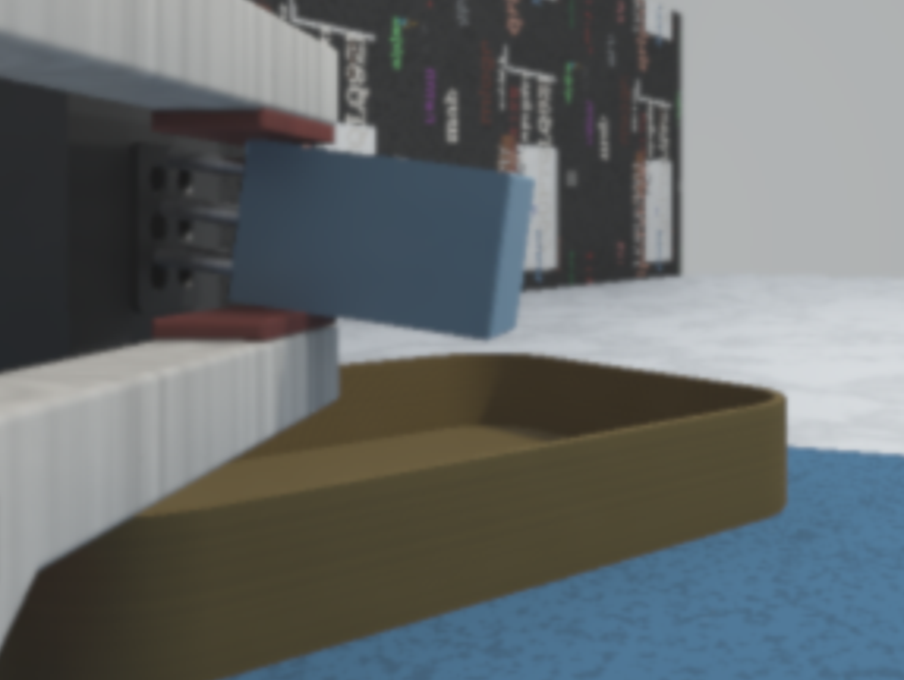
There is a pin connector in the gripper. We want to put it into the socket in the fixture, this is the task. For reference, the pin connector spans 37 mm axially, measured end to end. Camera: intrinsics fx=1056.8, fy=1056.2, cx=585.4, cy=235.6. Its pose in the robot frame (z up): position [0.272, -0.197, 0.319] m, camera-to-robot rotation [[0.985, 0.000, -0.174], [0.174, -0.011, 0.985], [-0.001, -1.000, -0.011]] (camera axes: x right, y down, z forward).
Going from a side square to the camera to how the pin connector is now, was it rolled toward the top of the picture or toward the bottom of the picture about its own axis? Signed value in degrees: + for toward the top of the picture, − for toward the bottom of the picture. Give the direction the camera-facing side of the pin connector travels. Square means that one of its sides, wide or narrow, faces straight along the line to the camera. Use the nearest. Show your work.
Across its tip, its midline runs from (172, 261) to (185, 153)
Square to the camera, that would run from (170, 261) to (187, 153)
So it's rolled about 4° toward the bottom of the picture
Final answer: -4
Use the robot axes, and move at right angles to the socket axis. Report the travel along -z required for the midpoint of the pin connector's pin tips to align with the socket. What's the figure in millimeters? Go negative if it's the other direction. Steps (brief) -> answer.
Move toward the bottom of the picture ≈ 2.1 mm, along [0.00, 0.01, -1.00]
Move to the far side ≈ 0.4 mm, along [0.00, 1.00, 0.01]
z: 2.1 × -1.0 + 0.4 × 0.01 = -2.1 mm
Final answer: +2.1
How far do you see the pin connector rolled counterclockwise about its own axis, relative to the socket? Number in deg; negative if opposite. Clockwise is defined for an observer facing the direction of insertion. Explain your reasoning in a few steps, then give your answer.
Across its tip, its midline runs from (172, 261) to (185, 153)
Matched to the socket, that would run from (172, 261) to (185, 153)
So it's rolled about 0°
Final answer: 0
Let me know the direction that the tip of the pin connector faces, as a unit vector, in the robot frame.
[-0.99, -0.01, 0.14]
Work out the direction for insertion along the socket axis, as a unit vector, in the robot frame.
[-1.00, 0.00, 0.00]
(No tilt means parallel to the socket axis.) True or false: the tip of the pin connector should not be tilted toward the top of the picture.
True
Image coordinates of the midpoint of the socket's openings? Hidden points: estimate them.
(172, 227)
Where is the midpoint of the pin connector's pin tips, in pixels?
(179, 207)
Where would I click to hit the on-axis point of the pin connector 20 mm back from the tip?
(357, 233)
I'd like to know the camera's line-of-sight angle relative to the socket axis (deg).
59
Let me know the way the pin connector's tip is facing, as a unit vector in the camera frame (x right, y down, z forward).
[-0.98, -0.14, 0.16]
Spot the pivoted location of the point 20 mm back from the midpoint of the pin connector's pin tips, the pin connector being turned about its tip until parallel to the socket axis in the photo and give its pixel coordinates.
(357, 206)
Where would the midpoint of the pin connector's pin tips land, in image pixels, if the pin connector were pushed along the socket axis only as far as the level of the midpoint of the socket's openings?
(170, 207)
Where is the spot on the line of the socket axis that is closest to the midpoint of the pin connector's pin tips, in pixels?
(181, 227)
